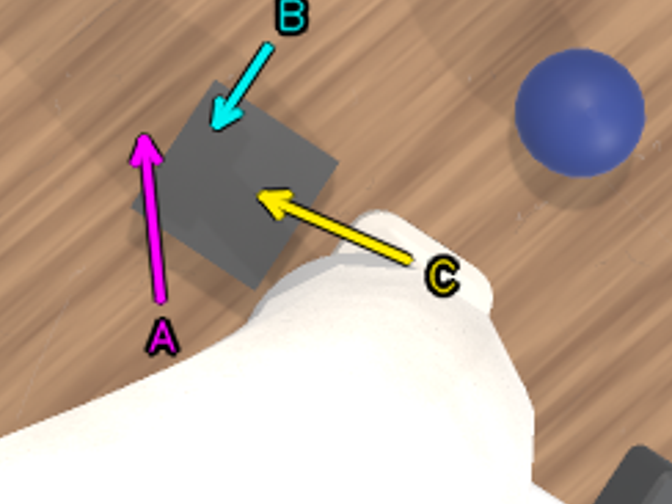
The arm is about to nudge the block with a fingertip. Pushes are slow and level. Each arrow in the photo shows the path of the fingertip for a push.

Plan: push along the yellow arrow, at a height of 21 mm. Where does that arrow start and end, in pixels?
From (407, 259) to (263, 196)

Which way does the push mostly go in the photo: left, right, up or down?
left

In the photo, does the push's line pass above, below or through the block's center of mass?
Through it

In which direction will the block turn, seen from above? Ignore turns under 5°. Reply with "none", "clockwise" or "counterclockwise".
none
